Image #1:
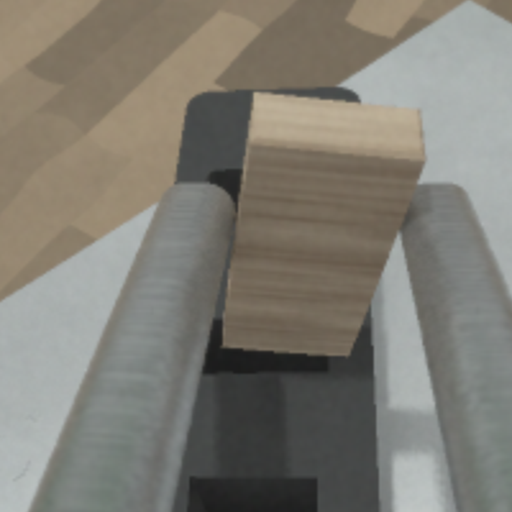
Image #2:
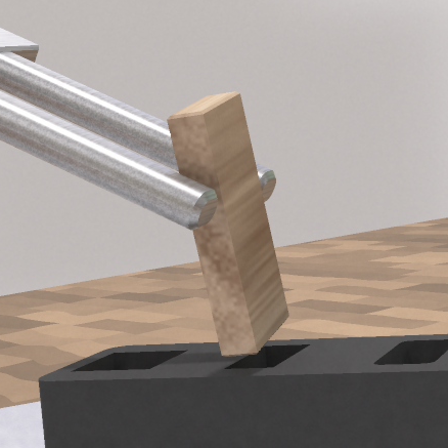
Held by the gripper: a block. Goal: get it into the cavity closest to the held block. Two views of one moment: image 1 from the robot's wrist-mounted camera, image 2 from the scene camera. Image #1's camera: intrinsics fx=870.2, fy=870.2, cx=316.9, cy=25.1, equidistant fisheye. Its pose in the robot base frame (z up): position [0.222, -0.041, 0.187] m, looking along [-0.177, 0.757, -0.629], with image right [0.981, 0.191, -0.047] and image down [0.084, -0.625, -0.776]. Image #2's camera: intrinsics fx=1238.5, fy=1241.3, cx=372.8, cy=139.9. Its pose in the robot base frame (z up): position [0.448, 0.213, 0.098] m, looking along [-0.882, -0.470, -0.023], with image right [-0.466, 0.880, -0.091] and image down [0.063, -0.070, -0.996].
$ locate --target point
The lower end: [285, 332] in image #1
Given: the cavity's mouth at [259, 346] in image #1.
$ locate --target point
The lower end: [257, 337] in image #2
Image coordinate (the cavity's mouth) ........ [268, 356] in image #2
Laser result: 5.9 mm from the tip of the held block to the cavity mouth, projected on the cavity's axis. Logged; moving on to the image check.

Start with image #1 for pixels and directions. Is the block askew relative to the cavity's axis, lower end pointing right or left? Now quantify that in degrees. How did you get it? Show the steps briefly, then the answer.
Lower end at [285, 332]
50 mm back along its center line: [327, 169]
If it were straight, that would be at [260, 153]
The difference has a component of 63.5 px right
At about 6.97 px/mm, that's 63.5 / 6.97 = 9.1 mm
Its top leans asin(9.1 / 50) = 10° that way, so its lower end points left
Answer: left, 10°

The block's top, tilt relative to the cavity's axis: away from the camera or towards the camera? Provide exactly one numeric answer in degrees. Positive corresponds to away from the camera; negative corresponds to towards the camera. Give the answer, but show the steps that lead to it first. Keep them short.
Lower end at [285, 332]
50 mm back along its center line: [327, 169]
If it were straight, that would be at [260, 153]
The difference has a component of 21.7 px towards the camera
At about 5.17 px/mm, that's 21.7 / 5.17 = 4.2 mm
Its top leans asin(4.2 / 50) = 5° that way, so its lower end points away from the camera
Answer: -5

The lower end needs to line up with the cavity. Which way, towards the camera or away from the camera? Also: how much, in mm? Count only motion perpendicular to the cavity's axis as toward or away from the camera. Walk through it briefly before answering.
Image #1: lower end at [285, 332], cavity at [259, 346]
Image #2: lower end at [257, 337], cavity at [268, 356]
Let g be the gap along the axis, d the offset away from image #1's camera, and s the offset to the right in image #1
s ≈ 5.5 mm
In image #1 it looks 1.7 mm out along the axis: 0.51 g + 0.86 d - 0.03 s = 1.7
In image #2 it looks 4.8 mm out along the axis: 0.98 g - 0.04 d - 0.18 s = 4.8
Solving: g = 5.9 mm, d = -1.3 mm
Answer: away, 1.3 mm

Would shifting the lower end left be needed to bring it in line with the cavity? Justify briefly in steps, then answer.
Lower end at [285, 332], cavity at [259, 346]
Gap along the axis ≈ 5.9 mm
Pushed straight in, it lands at [288, 347]
Its miss has a component of 28.5 px right
Scale that way ≈ 5.18 px/mm
Offset = 28.5 / 5.18 = 5.5 mm
Answer: yes

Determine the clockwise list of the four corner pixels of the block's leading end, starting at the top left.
[228, 308], [343, 318], [344, 354], [225, 345]

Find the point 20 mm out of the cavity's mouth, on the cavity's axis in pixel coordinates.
[247, 290]

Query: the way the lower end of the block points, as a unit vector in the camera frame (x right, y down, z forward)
[-0.15, 0.74, 0.66]

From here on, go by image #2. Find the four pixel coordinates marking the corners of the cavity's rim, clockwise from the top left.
[223, 369], [264, 345], [311, 344], [273, 367]

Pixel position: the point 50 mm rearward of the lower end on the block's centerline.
[213, 143]

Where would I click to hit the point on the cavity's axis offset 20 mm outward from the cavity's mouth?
[261, 277]

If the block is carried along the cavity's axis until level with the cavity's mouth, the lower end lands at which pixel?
[259, 361]
